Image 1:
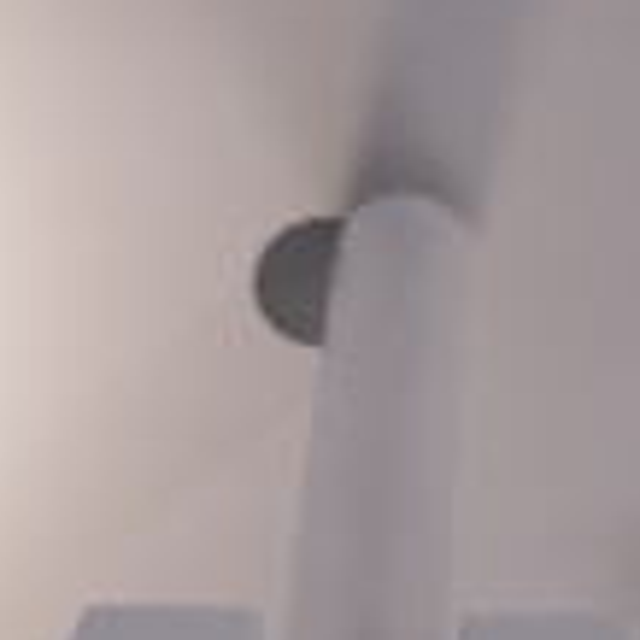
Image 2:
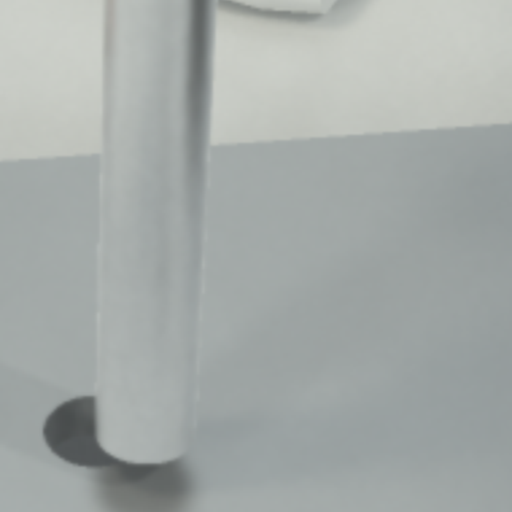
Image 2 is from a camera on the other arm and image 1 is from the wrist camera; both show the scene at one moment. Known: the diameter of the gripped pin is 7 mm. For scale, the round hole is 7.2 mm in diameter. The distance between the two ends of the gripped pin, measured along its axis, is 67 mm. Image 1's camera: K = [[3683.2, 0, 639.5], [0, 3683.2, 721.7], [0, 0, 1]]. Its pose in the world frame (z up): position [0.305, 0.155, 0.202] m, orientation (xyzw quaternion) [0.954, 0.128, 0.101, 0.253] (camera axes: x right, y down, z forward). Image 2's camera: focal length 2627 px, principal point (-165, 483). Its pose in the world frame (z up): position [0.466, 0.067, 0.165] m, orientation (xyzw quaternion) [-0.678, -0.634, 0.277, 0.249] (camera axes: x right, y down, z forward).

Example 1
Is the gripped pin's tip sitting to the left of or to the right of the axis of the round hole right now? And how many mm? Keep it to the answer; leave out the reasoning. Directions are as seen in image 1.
right, 4 mm

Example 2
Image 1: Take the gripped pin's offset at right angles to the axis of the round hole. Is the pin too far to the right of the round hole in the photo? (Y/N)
Y

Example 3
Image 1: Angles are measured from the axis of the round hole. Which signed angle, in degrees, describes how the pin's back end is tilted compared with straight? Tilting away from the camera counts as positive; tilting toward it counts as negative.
-4°

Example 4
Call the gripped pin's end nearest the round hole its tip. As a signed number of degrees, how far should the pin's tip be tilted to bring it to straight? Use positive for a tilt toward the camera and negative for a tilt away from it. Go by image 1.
+4°

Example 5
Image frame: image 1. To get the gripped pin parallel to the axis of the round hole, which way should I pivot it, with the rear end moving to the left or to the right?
right

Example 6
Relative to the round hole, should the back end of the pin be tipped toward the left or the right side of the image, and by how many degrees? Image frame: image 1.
Toward the right side, 6 degrees

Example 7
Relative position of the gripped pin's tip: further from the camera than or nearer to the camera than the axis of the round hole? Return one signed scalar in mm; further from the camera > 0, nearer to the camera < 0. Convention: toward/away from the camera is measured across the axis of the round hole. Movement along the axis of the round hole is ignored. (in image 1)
-2

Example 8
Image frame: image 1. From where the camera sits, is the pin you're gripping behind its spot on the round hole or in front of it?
In front
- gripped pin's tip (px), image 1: (405, 260)
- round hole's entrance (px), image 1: (324, 283)
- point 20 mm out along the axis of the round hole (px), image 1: (348, 459)
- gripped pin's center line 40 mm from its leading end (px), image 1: (371, 616)
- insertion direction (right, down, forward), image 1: [-0.13, -0.51, 0.85]
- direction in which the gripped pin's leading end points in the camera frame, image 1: [-0.02, -0.47, 0.88]
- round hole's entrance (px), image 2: (94, 431)
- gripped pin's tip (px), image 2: (145, 432)
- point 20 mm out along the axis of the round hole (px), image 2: (97, 219)
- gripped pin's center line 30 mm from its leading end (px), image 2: (158, 60)
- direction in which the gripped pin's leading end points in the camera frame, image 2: [0.05, 0.77, 0.64]
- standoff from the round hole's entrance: 3 mm
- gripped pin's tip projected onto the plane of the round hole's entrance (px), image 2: (144, 459)
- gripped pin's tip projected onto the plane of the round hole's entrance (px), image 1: (401, 239)
